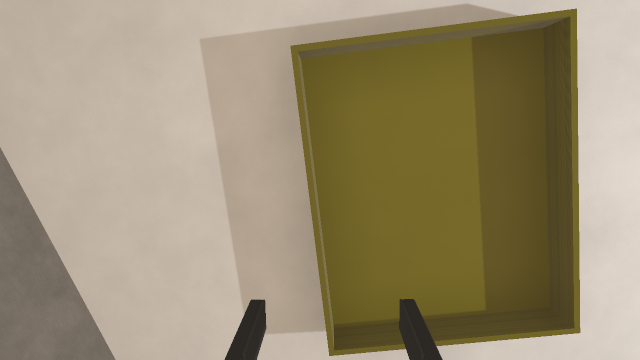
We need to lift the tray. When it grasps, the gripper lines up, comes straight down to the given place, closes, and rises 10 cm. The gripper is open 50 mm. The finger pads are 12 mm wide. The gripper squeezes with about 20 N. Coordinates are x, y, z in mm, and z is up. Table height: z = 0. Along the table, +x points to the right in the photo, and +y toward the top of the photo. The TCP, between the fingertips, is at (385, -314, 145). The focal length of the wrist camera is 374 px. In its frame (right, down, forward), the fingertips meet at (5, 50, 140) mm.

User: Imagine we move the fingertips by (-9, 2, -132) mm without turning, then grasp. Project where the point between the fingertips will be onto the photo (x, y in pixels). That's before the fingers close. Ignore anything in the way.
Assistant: (318, 217)

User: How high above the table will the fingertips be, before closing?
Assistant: 14 mm

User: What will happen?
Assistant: It's held firmly, and lifts cleanly.
